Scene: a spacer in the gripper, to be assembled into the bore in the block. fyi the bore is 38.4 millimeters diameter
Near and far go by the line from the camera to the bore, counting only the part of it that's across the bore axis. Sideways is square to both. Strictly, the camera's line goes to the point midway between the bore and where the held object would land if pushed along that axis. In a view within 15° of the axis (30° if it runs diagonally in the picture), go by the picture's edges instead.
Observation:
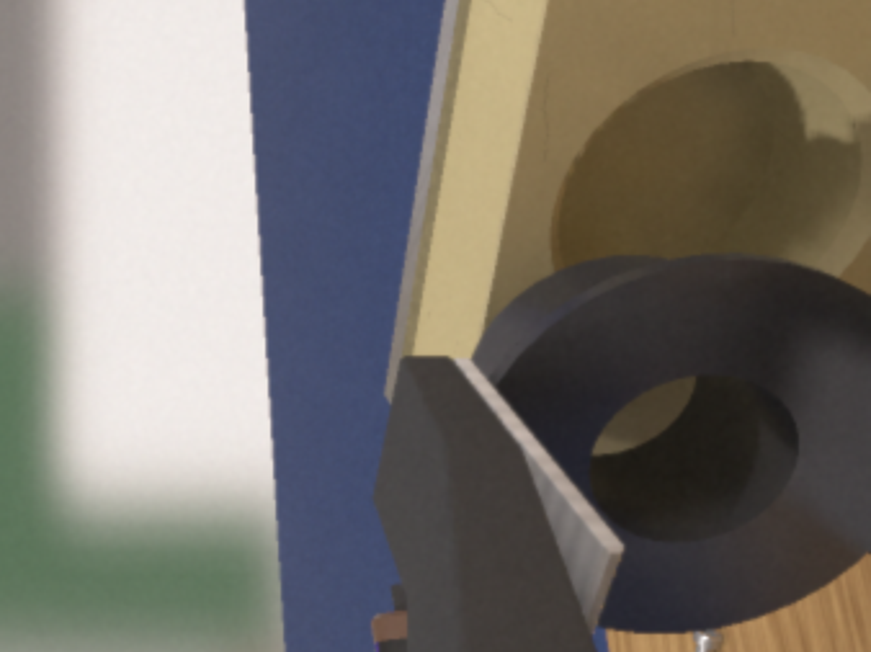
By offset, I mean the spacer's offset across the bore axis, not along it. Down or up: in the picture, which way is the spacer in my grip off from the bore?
down
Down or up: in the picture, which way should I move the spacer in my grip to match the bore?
up
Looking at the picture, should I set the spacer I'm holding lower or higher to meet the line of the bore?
higher
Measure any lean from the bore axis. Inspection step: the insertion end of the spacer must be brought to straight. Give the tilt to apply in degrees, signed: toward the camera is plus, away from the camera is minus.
4°
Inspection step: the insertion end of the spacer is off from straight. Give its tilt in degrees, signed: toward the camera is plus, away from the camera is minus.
-4°
